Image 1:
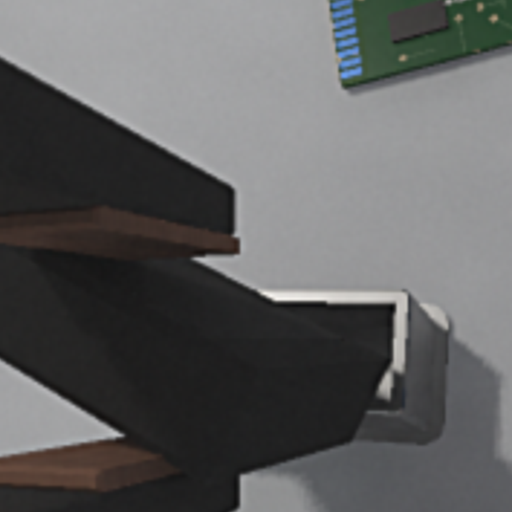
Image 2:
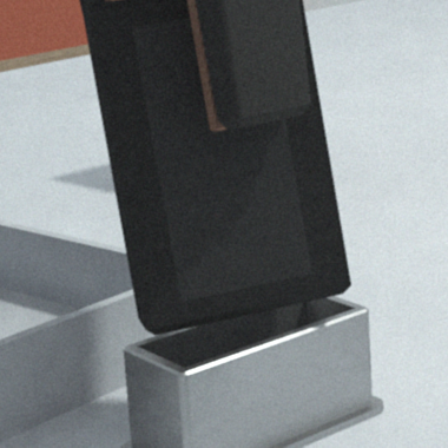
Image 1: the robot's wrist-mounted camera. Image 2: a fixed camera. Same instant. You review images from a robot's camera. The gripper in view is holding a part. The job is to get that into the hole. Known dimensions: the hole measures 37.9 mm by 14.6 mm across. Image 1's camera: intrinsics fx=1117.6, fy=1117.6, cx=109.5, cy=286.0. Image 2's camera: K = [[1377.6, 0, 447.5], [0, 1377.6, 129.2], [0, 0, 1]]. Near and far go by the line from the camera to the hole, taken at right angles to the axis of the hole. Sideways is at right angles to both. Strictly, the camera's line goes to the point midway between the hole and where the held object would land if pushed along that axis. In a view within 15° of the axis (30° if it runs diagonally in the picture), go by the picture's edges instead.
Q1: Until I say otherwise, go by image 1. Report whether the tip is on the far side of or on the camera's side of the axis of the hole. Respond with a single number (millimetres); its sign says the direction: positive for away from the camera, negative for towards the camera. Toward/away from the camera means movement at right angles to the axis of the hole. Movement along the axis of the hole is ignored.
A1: -0.5

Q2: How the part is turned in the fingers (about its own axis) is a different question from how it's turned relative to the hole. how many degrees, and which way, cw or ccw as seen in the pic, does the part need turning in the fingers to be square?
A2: 28° ccw

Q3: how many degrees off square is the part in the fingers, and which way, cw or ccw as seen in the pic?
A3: 28° cw

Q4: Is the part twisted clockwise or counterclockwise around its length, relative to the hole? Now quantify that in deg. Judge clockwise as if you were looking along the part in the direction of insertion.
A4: 26° clockwise

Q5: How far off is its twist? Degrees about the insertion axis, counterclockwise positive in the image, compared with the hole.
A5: -26
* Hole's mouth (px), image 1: [270, 347]
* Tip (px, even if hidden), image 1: [266, 343]
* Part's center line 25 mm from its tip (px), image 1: [202, 344]
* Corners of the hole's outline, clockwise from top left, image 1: [163, 300], [396, 302], [390, 400], [153, 388]
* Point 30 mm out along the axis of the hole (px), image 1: [197, 302]
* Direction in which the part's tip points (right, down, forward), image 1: [0.46, 0.04, 0.89]
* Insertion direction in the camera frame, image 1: [0.44, 0.24, 0.86]
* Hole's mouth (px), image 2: [249, 326]
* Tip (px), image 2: [246, 310]
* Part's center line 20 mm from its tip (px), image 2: [226, 200]
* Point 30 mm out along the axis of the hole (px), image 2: [239, 165]
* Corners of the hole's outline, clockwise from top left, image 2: [136, 346], [306, 290], [355, 308], [184, 367]
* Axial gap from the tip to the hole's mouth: 3.3 mm
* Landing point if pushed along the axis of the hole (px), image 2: [247, 327]
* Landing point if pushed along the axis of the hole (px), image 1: [273, 348]

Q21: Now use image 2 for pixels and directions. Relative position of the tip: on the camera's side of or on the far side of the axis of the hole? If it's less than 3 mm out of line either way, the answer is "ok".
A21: ok
